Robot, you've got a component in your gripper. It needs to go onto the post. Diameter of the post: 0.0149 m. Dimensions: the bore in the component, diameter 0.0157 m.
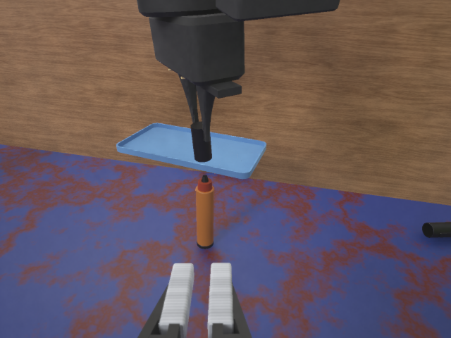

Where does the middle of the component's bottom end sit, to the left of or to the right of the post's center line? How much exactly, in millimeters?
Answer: left, 1.4 mm
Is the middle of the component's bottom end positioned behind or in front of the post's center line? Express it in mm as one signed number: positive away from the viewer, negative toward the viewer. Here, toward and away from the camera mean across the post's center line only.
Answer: 15.6
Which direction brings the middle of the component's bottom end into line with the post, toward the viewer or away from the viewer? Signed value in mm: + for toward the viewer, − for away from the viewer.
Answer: 15.6
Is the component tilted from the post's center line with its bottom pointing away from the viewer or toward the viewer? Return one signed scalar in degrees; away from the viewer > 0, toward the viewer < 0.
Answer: 3
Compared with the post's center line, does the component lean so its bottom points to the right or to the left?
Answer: right
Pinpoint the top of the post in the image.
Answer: (204, 175)
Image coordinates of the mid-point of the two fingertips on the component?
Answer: (201, 135)
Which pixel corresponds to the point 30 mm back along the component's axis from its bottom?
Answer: (200, 130)
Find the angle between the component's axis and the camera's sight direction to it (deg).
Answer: 60 deg
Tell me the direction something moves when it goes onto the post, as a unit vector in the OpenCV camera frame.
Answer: [-0.03, 0.87, 0.49]
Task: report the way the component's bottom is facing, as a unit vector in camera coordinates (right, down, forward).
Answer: [0.05, 0.84, 0.53]
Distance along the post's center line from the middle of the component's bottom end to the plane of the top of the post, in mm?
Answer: 11.8 mm
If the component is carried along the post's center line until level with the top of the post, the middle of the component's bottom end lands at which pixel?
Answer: (203, 168)
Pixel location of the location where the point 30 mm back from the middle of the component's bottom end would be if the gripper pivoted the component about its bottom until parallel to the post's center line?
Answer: (203, 130)
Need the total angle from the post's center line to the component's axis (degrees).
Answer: 5 deg
